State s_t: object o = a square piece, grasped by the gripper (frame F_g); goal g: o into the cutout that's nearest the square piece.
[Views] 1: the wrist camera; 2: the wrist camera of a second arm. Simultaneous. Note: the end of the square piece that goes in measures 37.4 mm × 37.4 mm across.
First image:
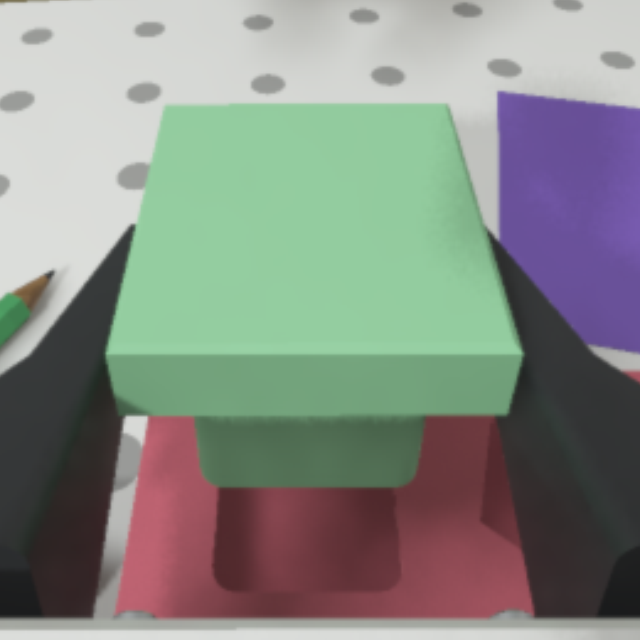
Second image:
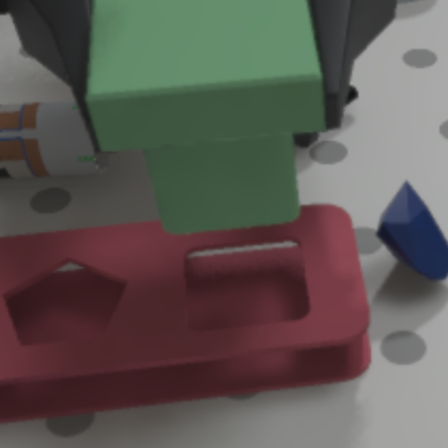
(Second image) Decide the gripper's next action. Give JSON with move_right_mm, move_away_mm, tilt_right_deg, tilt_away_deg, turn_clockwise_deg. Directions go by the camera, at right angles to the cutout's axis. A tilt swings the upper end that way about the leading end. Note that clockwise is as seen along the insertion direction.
{"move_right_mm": -0.1, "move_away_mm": 0.0, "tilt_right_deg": 0, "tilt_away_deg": 0, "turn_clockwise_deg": 0}
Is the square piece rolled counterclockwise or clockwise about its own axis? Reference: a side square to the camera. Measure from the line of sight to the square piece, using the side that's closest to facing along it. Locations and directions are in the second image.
clockwise
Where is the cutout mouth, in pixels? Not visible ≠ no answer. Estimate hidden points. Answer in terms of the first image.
[306, 491]
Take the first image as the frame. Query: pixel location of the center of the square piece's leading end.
[306, 388]
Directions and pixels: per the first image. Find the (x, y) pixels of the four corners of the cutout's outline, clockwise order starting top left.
[224, 408], [384, 408], [405, 591], [210, 591]
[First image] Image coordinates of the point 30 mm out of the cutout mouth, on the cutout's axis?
[307, 409]
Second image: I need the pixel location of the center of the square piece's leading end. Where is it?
[229, 187]
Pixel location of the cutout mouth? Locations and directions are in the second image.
[245, 282]
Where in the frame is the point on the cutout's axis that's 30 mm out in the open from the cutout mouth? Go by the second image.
[231, 205]
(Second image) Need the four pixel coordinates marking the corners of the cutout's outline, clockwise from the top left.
[182, 248], [299, 235], [312, 318], [185, 333]
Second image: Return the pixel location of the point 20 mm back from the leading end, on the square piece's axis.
[218, 125]
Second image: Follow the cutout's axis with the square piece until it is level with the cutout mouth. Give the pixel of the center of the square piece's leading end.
[245, 282]
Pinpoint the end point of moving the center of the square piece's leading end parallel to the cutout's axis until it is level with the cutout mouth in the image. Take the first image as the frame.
[305, 491]
